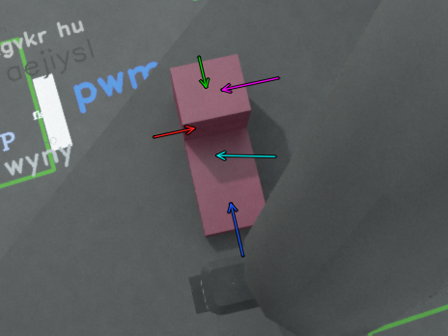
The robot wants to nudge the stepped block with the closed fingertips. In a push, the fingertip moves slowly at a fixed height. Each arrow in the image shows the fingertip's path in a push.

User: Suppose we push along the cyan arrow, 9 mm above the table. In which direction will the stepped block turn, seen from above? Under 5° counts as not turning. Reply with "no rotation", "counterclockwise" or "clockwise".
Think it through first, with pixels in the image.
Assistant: The push goes from (275, 156) to (217, 155).
In the image, it goes mostly left.
The center of mass is at (214, 126). Projected to the push's height, it's at (214, 131).
The push's line passes below the center of mass.
Pushing left, below the center of mass, turns it clockwise.
Answer: clockwise
